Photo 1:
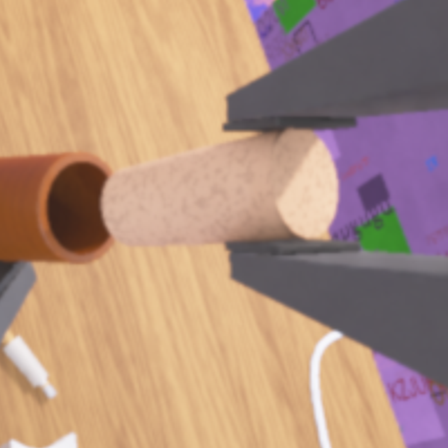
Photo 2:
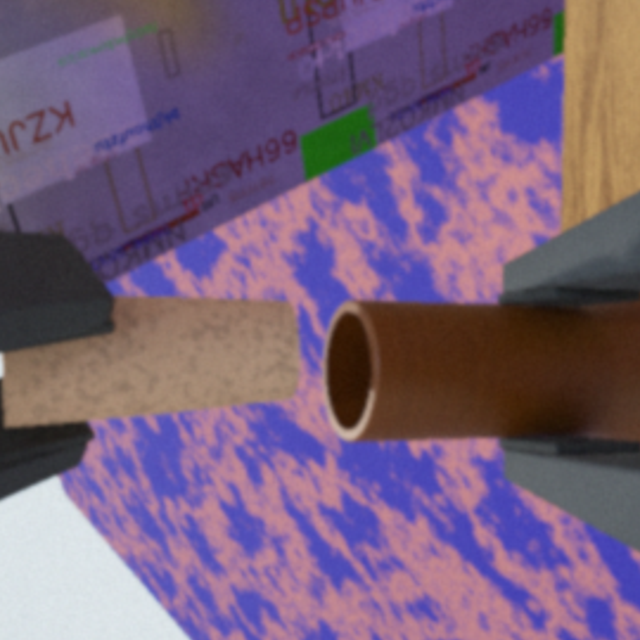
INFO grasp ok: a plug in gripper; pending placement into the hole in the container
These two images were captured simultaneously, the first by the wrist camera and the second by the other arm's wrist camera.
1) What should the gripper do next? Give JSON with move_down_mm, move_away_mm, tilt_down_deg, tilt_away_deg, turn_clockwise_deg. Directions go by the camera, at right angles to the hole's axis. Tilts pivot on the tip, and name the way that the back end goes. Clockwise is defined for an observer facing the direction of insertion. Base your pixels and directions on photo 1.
{"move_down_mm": 0.0, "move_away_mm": -5.0, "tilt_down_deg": 6, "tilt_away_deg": -2, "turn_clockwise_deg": 0}
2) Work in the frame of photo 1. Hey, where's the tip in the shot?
[130, 207]
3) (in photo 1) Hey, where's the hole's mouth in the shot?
[83, 207]
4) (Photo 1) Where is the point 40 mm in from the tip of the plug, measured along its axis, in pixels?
[292, 183]
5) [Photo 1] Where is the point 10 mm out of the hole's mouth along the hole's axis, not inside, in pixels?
[116, 207]
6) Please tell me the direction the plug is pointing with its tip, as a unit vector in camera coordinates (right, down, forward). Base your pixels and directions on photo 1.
[-0.71, 0.15, 0.69]
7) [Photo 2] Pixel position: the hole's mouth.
[347, 370]
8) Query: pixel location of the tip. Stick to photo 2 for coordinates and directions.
[287, 349]
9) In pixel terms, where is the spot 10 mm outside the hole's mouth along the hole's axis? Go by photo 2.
[288, 370]
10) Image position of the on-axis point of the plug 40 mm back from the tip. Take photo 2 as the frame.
[21, 360]
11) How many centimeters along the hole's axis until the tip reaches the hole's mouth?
0.88 cm
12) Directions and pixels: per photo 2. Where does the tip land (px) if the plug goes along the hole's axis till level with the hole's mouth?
[338, 350]
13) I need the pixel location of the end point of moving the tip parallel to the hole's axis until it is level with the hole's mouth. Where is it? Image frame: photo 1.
[101, 207]
